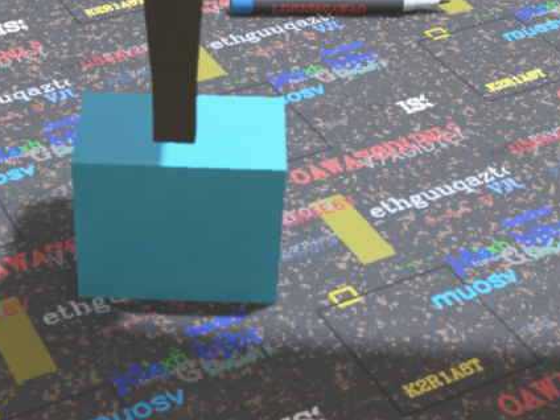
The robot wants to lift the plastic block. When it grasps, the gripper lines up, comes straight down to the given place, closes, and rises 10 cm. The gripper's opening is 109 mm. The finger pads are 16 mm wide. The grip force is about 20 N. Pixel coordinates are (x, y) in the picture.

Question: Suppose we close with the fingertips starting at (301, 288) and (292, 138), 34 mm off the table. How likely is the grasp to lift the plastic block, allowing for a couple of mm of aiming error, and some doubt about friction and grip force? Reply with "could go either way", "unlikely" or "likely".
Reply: could go either way
